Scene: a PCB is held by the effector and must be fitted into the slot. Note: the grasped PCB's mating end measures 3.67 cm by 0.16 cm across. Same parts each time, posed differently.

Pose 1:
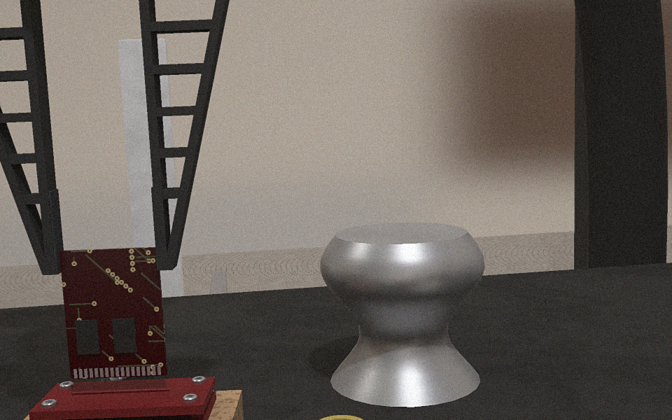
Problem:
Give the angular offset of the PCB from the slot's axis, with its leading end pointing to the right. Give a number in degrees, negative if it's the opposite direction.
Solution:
0.0
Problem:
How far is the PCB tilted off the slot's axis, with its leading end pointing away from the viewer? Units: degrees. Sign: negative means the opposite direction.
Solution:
0.0
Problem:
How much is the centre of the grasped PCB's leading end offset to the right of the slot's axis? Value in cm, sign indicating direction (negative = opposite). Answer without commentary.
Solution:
0.0
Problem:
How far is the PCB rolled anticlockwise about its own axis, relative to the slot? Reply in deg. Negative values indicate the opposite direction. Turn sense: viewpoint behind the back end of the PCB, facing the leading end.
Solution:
0.0
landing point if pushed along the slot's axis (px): [120, 391]
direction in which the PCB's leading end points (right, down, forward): [0.04, 0.99, 0.14]

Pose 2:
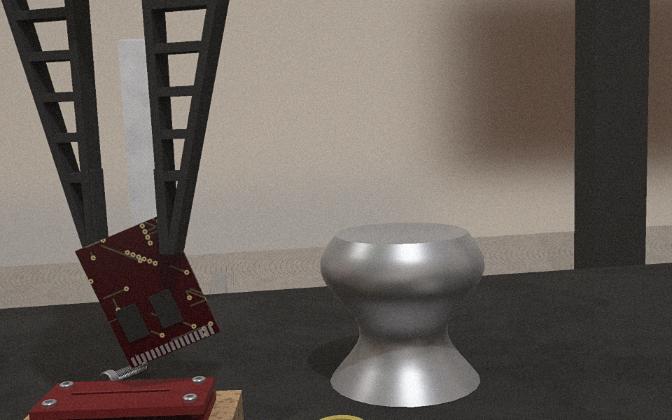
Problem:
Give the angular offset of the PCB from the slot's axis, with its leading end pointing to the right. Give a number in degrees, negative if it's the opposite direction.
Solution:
+20.2
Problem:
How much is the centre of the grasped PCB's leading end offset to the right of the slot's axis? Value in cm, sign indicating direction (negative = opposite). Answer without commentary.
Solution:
+2.2
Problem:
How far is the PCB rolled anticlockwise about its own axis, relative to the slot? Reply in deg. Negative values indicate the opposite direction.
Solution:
+1.8
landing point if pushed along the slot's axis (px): [179, 388]
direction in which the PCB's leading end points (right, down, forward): [0.39, 0.91, 0.16]
